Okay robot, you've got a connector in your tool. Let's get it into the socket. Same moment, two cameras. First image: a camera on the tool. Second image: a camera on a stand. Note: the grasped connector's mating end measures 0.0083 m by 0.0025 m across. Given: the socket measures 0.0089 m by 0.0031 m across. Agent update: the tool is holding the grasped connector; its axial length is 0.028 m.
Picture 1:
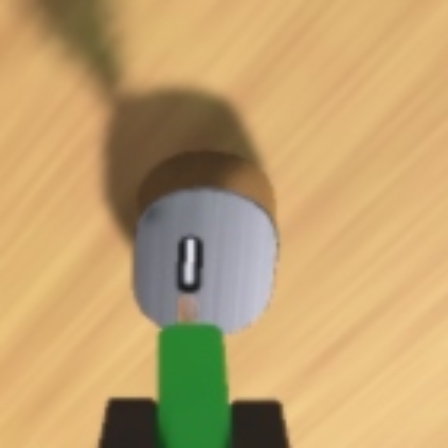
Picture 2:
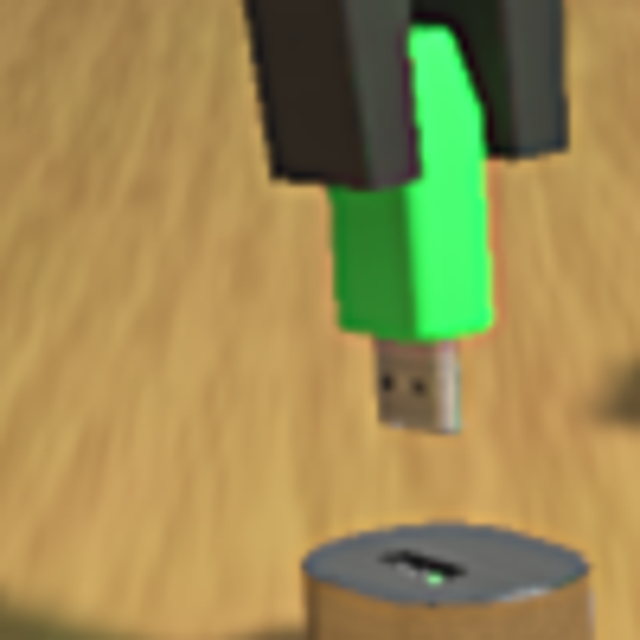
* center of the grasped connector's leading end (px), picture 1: x=188, y=322
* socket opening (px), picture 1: x=189, y=265
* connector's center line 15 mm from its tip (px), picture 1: x=192, y=407
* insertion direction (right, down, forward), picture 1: [0.09, -0.64, 0.76]
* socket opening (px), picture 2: x=423, y=564
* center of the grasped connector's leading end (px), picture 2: x=420, y=428
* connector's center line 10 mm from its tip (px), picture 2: x=411, y=288
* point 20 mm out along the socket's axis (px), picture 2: x=406, y=290
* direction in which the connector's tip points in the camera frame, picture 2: [0.06, 0.97, 0.23]
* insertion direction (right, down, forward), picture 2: [0.06, 0.96, 0.29]
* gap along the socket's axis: 0.010 m
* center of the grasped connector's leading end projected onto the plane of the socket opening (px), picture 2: x=428, y=566
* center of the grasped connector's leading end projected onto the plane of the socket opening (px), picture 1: x=189, y=269
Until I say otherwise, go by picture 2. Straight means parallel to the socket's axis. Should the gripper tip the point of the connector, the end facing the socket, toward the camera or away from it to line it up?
Away from it
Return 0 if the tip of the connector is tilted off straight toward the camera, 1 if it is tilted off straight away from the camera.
0
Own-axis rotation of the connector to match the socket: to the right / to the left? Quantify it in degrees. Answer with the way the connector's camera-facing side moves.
2.5 degrees left
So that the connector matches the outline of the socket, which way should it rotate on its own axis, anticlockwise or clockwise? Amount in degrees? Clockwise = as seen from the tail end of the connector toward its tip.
2.5 degrees clockwise
